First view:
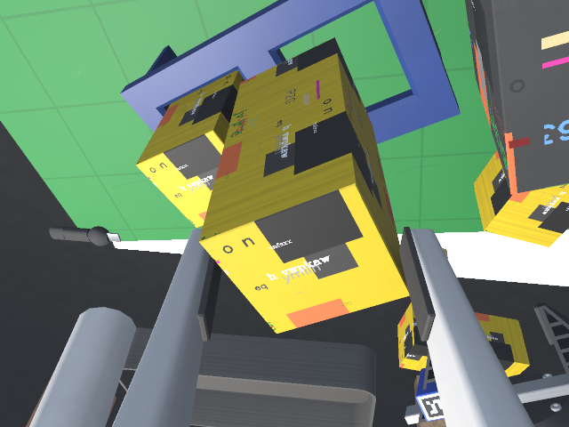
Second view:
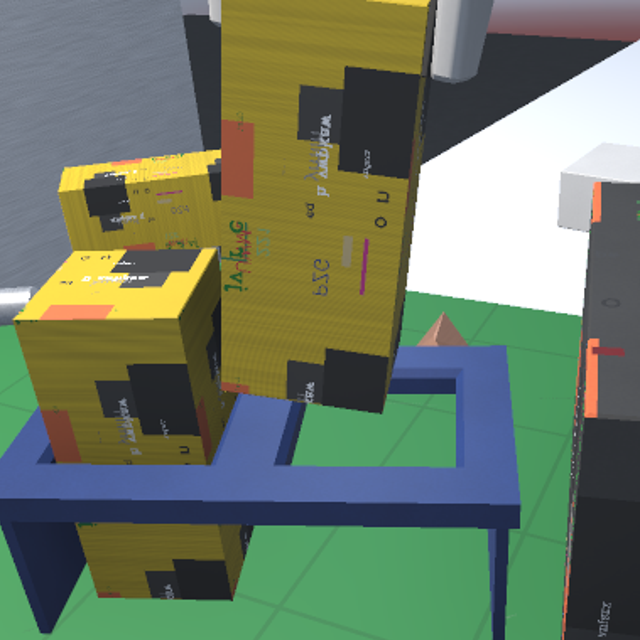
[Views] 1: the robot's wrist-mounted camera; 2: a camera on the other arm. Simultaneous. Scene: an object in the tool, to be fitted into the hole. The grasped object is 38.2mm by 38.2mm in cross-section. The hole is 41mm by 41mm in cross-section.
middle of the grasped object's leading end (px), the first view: (308, 104)
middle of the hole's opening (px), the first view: (345, 75)
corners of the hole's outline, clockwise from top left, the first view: (274, 52), (373, 2), (413, 97), (322, 133)
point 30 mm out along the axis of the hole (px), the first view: (341, 118)
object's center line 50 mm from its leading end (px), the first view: (309, 179)
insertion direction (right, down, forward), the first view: [0.12, -0.71, 0.69]
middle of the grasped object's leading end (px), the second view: (316, 364)
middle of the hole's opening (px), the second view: (375, 413)
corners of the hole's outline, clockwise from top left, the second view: (307, 372), (456, 371), (455, 461), (283, 460)
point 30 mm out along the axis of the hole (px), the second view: (368, 308)
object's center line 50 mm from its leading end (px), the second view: (329, 167)
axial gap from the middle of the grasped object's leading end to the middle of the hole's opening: 14 mm
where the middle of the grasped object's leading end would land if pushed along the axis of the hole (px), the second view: (321, 409)
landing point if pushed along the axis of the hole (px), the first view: (311, 86)
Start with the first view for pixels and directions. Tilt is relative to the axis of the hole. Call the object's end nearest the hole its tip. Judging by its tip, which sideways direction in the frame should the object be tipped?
Right
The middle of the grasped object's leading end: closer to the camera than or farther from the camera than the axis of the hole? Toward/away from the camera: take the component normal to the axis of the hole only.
farther
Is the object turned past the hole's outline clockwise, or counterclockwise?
clockwise
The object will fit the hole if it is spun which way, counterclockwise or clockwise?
counterclockwise
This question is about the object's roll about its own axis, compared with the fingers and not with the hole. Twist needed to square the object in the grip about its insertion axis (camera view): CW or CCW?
CW
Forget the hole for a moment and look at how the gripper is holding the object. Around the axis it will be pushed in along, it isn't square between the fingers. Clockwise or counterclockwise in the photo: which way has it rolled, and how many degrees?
counterclockwise, 26 degrees
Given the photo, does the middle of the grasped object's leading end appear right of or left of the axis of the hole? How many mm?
left, 13 mm
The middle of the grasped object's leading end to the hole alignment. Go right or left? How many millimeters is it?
right, 13 mm
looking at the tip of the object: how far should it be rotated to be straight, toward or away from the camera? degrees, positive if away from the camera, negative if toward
-6°
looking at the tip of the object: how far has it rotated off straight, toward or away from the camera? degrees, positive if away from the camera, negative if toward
+6°
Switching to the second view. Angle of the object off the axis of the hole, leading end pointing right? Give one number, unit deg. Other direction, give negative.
-8
